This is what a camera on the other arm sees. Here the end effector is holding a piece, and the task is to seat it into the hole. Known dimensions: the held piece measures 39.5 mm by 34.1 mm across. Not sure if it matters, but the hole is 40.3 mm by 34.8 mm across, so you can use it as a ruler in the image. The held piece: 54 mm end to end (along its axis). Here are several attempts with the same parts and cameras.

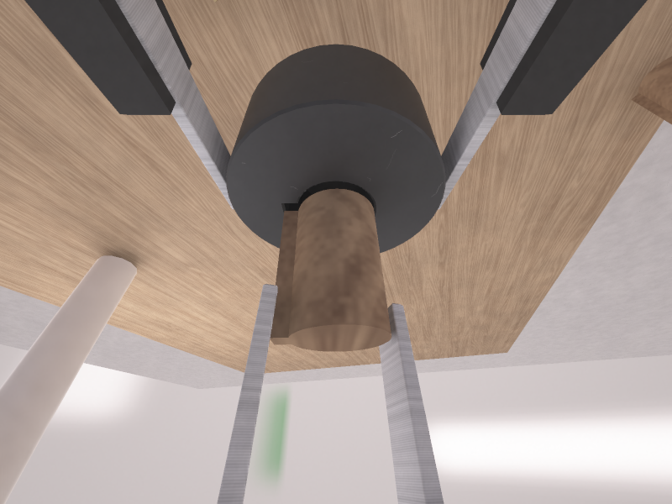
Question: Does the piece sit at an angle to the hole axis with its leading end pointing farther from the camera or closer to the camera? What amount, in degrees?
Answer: Farther, 1°
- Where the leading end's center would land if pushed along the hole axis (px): (336, 211)
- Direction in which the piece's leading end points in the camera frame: [-0.02, -0.84, 0.55]
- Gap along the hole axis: 3 mm

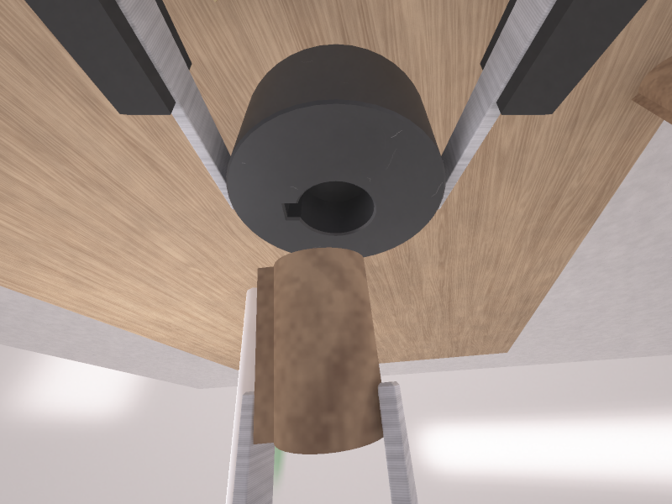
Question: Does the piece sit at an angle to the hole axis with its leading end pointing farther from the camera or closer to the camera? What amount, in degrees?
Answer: Closer, 10°
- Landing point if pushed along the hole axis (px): (321, 206)
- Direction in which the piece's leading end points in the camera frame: [-0.09, -0.92, 0.37]
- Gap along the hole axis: 30 mm

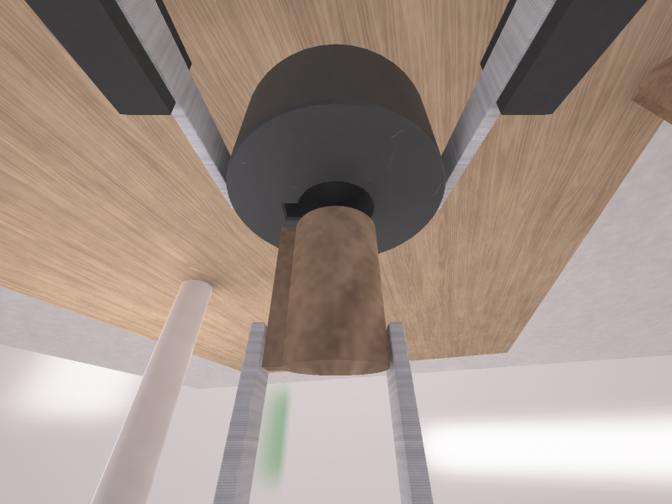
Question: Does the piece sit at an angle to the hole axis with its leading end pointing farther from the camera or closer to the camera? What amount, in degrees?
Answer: 0°
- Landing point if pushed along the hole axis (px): (335, 212)
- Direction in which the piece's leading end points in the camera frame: [0.00, -0.85, 0.53]
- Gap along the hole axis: 12 mm

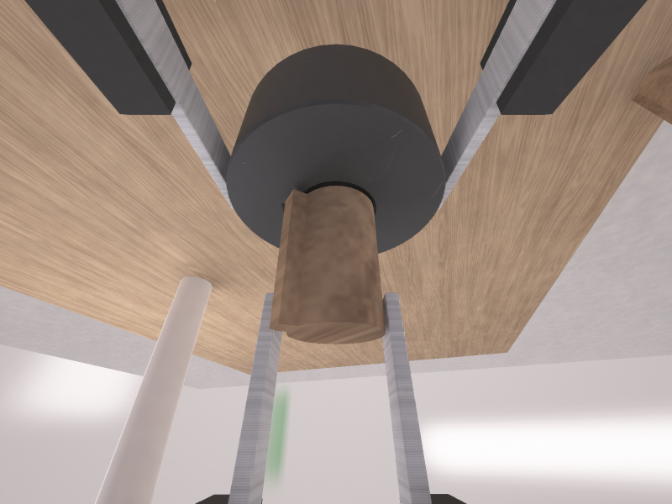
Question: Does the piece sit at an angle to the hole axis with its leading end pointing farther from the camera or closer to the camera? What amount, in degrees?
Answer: Closer, 2°
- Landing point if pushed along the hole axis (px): (335, 211)
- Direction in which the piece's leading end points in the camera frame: [0.00, -0.86, 0.50]
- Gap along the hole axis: 1 mm

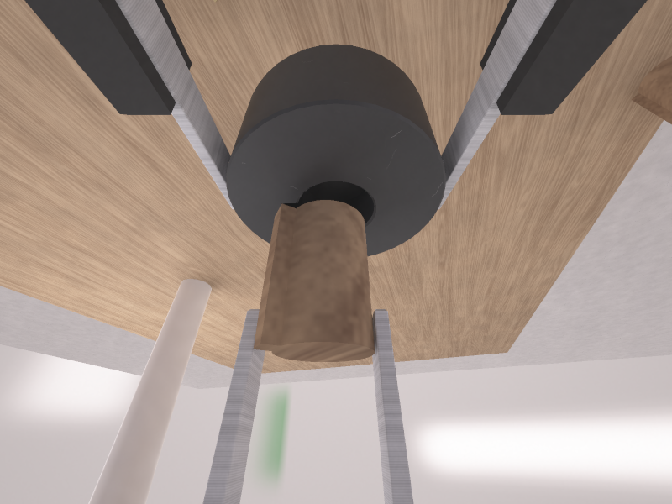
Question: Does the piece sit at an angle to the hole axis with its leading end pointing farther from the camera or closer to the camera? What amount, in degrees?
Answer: 0°
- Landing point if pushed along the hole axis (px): (327, 214)
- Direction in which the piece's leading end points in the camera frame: [0.00, -0.85, 0.53]
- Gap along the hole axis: 7 mm
